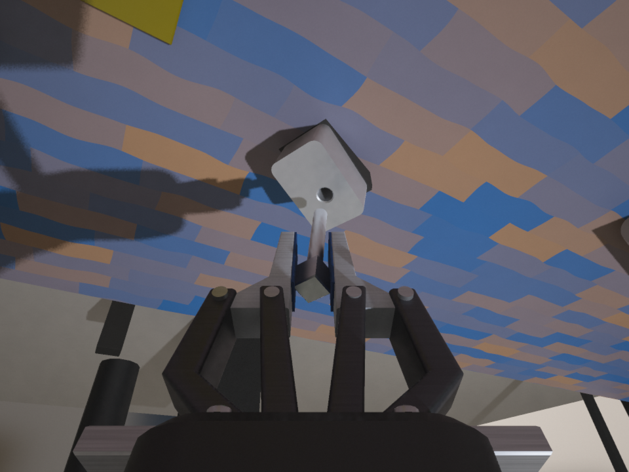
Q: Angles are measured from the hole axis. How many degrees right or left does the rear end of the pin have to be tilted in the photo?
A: 6° left.
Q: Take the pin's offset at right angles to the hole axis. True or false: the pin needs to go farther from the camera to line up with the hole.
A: False
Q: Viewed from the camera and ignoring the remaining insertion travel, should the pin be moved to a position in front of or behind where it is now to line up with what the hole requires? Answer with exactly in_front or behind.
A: in_front
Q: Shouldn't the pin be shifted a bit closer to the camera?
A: Yes
